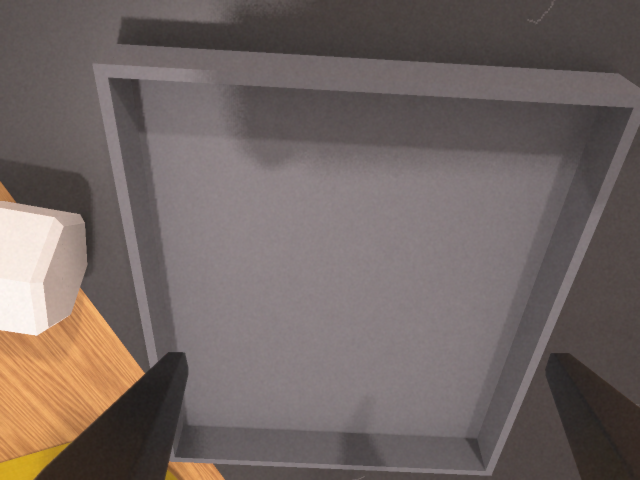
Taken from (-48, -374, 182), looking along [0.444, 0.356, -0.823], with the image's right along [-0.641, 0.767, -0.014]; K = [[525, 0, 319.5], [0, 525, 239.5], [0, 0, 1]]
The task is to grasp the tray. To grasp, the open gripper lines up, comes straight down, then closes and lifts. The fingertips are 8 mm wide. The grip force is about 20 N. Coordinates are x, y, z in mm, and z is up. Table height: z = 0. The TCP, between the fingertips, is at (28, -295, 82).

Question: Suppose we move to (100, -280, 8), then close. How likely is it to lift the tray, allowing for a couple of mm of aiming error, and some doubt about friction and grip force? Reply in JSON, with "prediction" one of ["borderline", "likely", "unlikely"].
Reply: {"prediction": "unlikely"}

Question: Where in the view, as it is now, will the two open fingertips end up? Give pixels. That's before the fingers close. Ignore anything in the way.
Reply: (168, 335) and (382, 335)

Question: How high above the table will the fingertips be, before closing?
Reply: 8 mm
